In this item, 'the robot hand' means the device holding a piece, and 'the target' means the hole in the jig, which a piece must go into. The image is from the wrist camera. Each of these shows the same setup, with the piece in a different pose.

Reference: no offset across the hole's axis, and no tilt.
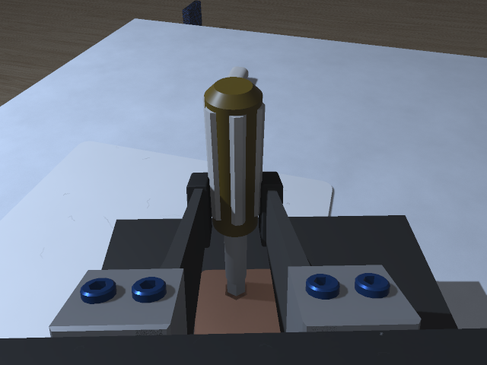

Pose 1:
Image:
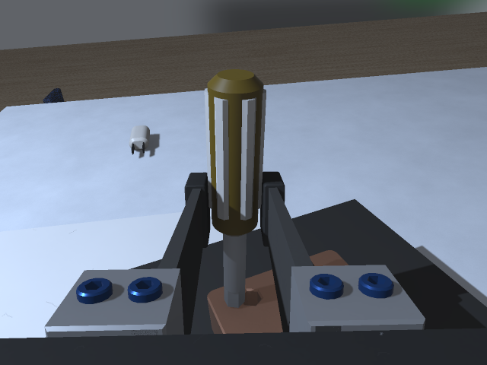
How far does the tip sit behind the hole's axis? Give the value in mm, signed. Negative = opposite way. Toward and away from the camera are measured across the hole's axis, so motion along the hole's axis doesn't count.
-2

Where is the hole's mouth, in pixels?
[250, 297]

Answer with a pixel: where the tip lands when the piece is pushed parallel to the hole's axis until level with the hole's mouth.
[234, 301]

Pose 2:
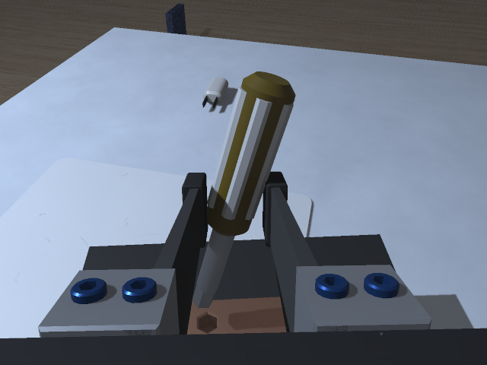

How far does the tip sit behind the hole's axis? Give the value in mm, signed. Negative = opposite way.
2

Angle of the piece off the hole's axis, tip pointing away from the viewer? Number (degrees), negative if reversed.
-8.3

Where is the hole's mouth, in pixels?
[207, 322]

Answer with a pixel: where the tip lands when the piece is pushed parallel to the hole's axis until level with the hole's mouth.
[203, 319]

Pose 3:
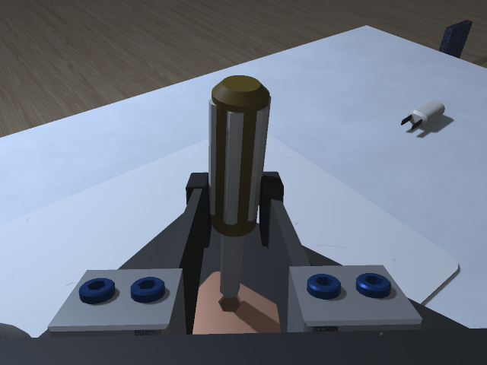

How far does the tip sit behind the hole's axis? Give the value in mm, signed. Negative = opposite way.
1

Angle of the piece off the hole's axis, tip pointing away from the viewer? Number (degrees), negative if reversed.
-1.6

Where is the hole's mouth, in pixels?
[230, 302]

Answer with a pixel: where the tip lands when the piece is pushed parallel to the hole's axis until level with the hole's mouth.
[230, 299]

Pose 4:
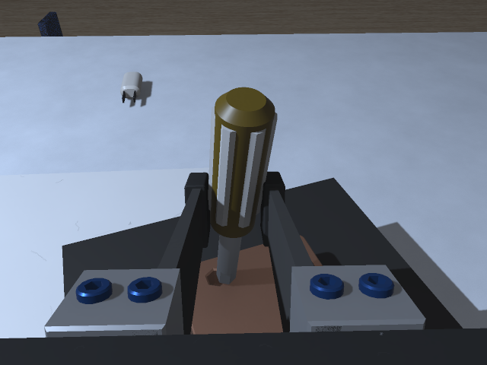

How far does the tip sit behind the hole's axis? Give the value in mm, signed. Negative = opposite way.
-2

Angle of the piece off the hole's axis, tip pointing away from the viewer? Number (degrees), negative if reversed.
7.6

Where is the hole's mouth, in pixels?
[216, 277]

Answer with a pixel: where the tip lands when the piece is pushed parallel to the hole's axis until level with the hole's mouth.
[226, 279]

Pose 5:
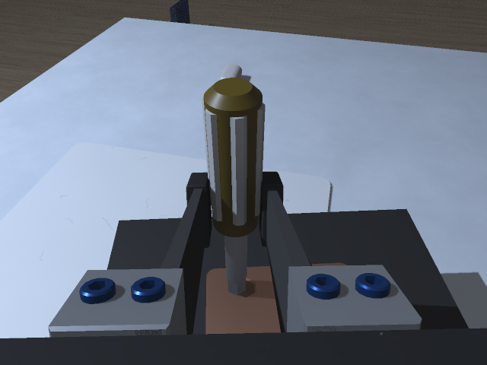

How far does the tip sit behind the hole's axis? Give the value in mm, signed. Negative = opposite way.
0

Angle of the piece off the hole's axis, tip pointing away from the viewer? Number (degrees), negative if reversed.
0.3

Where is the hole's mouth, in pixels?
[245, 287]

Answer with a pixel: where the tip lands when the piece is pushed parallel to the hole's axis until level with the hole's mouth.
[236, 287]

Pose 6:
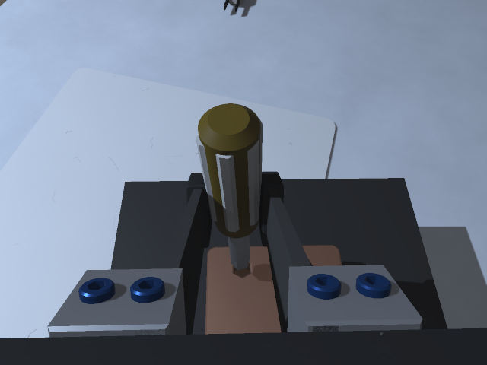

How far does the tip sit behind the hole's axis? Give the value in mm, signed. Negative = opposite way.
-1

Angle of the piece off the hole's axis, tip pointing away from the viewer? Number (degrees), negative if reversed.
-0.2

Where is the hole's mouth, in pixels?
[242, 267]

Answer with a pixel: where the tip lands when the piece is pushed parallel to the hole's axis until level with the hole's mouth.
[240, 269]

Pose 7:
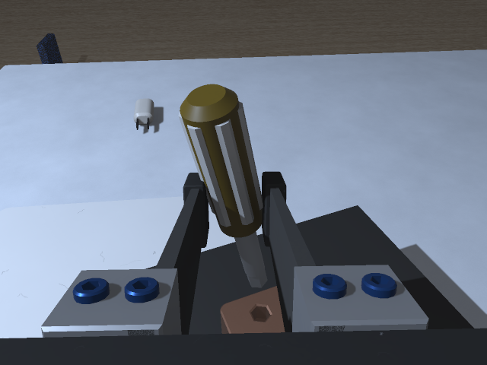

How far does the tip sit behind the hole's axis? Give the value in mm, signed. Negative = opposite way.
4

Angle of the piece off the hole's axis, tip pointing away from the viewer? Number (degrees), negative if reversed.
6.6

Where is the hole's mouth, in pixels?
[260, 312]

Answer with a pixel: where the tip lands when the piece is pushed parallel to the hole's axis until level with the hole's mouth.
[257, 306]
